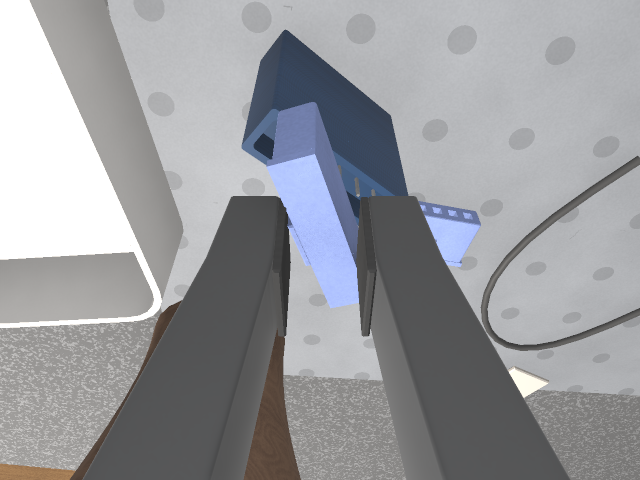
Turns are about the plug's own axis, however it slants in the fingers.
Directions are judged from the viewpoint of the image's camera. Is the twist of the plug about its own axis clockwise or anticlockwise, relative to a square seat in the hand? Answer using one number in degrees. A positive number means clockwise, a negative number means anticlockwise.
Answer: -17.1
